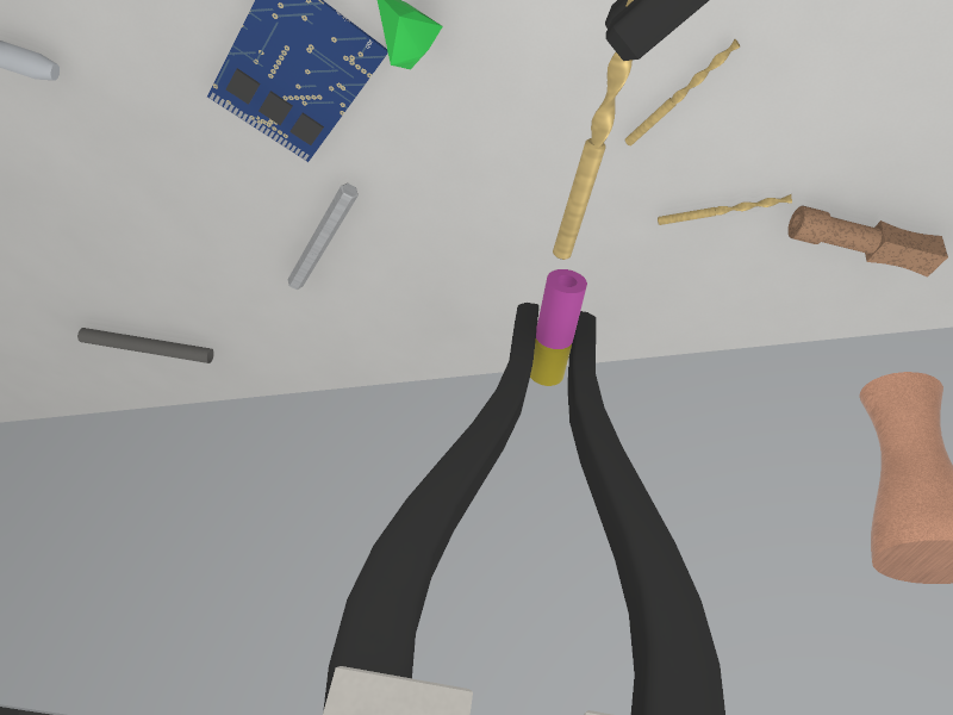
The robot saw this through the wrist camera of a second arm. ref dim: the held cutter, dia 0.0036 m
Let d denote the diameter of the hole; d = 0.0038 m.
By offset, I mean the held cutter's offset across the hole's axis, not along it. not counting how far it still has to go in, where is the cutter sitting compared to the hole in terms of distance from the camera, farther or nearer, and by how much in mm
farther, 3 mm
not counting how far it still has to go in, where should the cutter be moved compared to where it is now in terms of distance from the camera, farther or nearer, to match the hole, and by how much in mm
nearer, 3 mm
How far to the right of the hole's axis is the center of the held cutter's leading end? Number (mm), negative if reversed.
-2
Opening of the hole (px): [567, 280]
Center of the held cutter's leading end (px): [561, 255]
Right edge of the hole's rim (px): [576, 283]
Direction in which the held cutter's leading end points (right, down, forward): [-0.18, 0.72, 0.67]
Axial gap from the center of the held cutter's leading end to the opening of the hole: 3 mm
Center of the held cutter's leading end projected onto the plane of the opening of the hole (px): [558, 268]
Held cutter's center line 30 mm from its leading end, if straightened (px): [595, 99]
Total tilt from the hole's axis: 4°
